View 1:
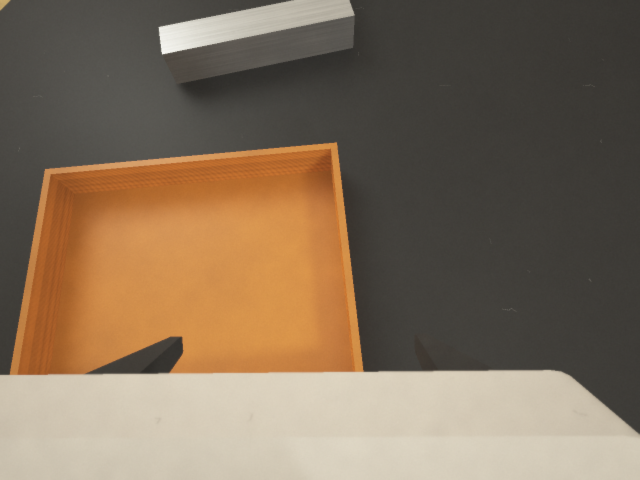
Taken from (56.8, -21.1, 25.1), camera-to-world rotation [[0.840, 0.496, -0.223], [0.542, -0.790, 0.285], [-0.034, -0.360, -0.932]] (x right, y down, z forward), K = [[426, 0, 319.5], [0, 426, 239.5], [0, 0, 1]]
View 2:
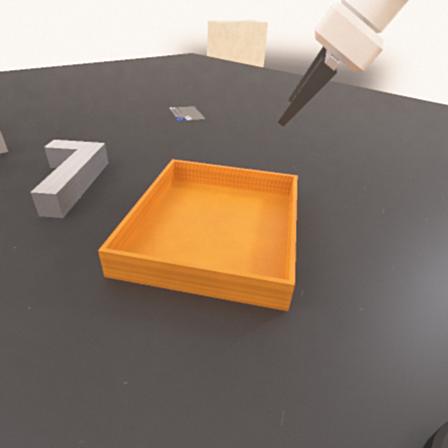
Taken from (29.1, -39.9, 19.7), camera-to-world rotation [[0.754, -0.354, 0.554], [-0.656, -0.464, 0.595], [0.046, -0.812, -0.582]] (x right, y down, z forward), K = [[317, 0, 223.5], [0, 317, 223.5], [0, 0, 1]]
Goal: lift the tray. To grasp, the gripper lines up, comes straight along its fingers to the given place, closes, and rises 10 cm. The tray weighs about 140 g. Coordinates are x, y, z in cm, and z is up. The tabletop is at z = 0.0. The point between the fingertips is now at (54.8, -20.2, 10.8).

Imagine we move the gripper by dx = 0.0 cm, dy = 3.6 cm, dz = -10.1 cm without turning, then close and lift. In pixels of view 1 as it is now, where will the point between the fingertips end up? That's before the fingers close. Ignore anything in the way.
(347, 312)

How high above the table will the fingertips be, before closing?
0.7 cm

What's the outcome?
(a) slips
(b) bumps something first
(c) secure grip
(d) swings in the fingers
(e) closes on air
c
